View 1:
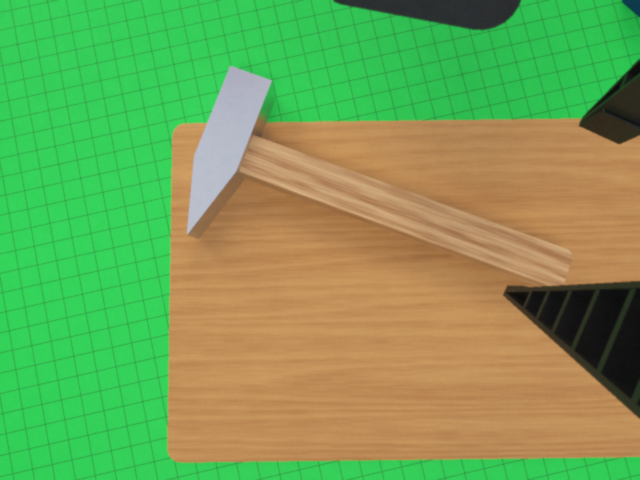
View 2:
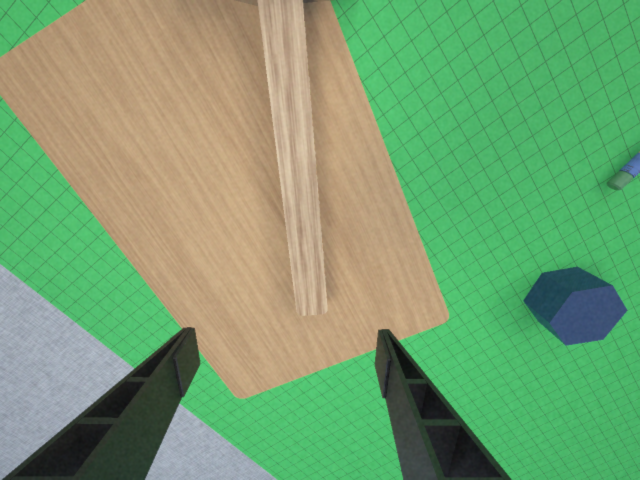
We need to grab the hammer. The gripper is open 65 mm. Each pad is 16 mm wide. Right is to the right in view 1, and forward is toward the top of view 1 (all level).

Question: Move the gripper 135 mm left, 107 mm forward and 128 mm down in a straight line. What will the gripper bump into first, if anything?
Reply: The hammer
